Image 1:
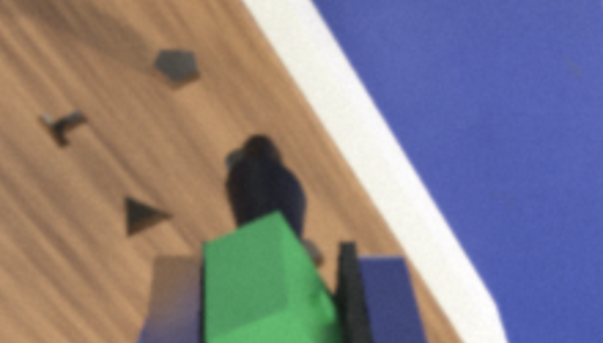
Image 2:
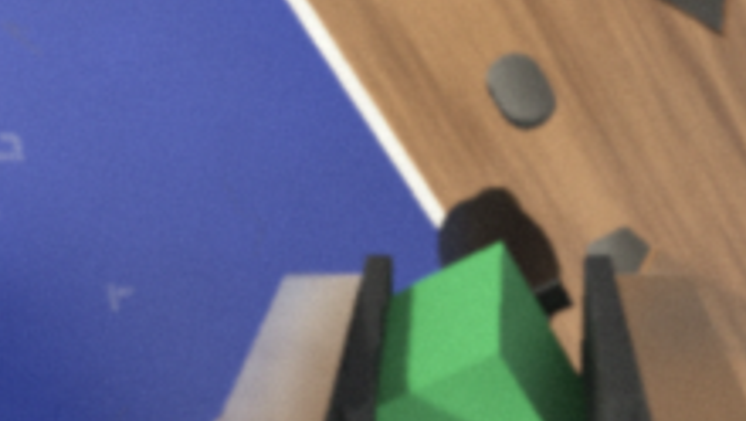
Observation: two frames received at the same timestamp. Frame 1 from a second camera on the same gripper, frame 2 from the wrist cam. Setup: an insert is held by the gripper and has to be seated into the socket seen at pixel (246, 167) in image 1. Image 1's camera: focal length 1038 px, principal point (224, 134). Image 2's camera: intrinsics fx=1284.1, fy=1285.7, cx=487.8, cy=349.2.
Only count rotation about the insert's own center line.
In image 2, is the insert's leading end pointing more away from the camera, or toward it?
away
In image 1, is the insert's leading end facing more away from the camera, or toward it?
away
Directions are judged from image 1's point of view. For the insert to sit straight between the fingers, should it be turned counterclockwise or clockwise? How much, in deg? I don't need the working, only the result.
29 degrees clockwise
